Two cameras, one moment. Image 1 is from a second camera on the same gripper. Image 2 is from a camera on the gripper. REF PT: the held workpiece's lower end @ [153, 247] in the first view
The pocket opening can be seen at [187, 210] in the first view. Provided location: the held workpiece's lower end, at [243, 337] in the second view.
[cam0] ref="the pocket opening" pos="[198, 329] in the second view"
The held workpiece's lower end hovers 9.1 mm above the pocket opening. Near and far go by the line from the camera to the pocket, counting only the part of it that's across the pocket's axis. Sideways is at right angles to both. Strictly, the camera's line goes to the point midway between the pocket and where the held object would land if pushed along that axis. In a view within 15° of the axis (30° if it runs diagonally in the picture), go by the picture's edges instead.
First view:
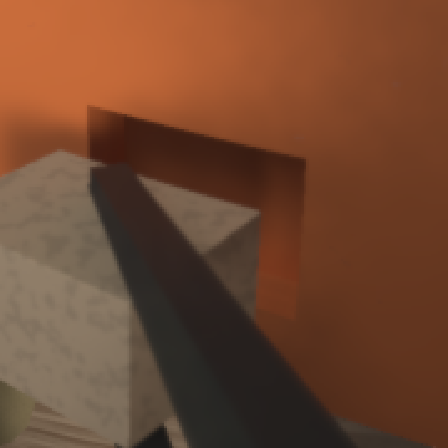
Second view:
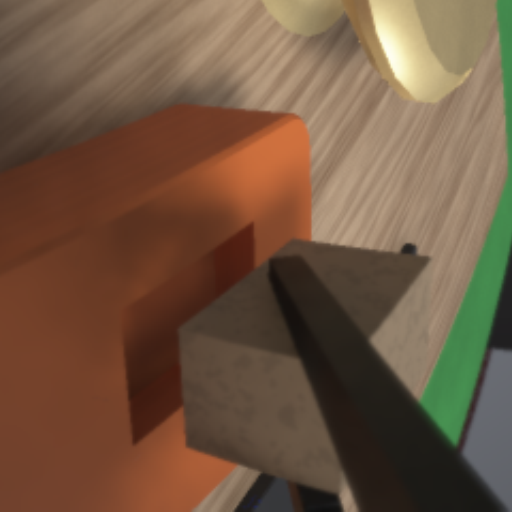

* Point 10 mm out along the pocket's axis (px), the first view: [141, 239]
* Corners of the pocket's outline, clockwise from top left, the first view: [86, 104], [306, 158], [294, 320], [90, 246]
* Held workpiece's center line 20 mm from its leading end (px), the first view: [45, 313]
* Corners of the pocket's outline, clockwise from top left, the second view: [119, 311], [253, 220], [257, 340], [133, 446]
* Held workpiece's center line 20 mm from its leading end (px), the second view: [365, 364]
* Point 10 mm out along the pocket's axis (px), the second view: [252, 343]
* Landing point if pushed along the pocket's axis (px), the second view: [193, 325]
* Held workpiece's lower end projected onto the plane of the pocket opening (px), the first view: [194, 220]
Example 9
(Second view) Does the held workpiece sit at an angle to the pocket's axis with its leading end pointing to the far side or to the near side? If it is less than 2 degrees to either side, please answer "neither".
neither
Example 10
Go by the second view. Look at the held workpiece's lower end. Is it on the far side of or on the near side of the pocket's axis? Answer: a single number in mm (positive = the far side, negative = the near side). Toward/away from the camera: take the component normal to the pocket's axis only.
-2
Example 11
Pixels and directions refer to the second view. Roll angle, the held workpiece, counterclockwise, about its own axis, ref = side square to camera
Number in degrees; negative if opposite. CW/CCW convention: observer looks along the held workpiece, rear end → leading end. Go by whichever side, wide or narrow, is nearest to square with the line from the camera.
35
